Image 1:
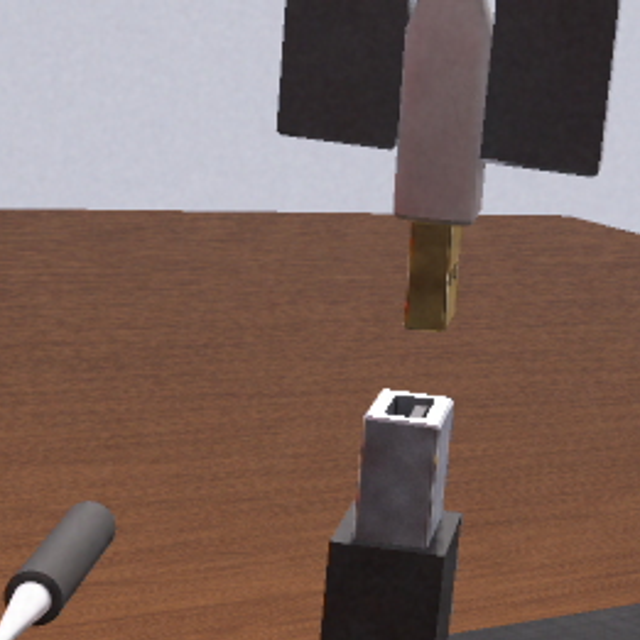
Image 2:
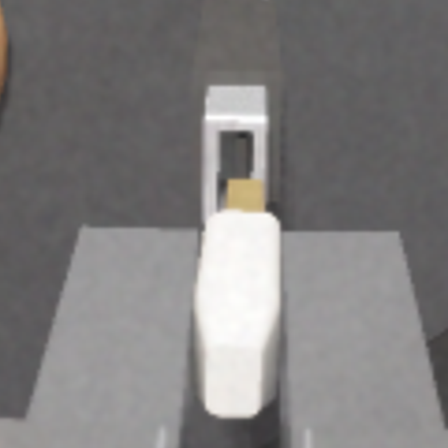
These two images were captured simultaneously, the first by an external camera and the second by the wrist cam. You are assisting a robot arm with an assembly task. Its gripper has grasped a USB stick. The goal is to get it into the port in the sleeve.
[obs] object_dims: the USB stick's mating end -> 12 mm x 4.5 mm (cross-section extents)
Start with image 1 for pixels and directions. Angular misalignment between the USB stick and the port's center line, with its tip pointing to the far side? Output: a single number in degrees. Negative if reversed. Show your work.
If it were straight, the USB stick would be seen about 80° from end-on
It's seen about 80° from end-on
Its rear end leans 80 - 80 = 0°
Answer: 0
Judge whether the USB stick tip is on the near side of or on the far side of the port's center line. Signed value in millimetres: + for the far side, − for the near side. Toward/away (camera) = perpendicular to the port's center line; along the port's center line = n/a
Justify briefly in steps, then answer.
Image 1: tip at x=429, y=322, port at x=410, y=406
Image 2: tip at x=245, y=221, port at x=235, y=173
Let g be the gap along the axis, d the offset away from image 1's camera, and s the offset to the right in image 1
s ≈ 1.2 mm
In image 1 it looks 9.7 mm out along the axis: 0.98 g + 0.21 d = 9.7
In image 2 it looks 6.2 mm out along the axis: 0.37 g - 0.92 d - 0.1 s = 6.2
Solving: g = 10.5 mm, d = -2.7 mm
Answer: -2.7
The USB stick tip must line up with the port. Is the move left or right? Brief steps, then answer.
Tip at x=429, y=322, port at x=410, y=406
Gap along the axis ≈ 10.5 mm
Pushed straight in, it lands at x=420, y=412
Its miss has a component of 10.6 px right
Scale that way ≈ 8.78 px/mm
Offset = 10.6 / 8.78 = 1.2 mm
Answer: Left
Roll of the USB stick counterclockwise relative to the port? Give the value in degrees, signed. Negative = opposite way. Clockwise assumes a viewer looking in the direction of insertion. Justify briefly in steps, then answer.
Across its tip, its midline runs from x=409, y=319 to x=449, y=324
Matched to the port, that would run from x=409, y=319 to x=449, y=324
So it's rolled about 0°
Answer: 0
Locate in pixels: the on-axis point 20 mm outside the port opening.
x=427, y=233
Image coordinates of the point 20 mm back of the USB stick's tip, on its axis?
x=443, y=142
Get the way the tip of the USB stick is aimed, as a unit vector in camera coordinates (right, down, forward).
[-0.11, 0.94, 0.31]
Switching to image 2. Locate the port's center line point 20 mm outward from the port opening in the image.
x=233, y=234
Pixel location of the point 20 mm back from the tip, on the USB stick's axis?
x=239, y=295
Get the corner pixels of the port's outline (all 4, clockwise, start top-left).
x=217, y=130, x=253, y=131, x=251, y=214, x=217, y=214
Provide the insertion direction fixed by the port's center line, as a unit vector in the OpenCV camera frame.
[0.07, -0.30, 0.95]
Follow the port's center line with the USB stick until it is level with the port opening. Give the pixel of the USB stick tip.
x=245, y=190
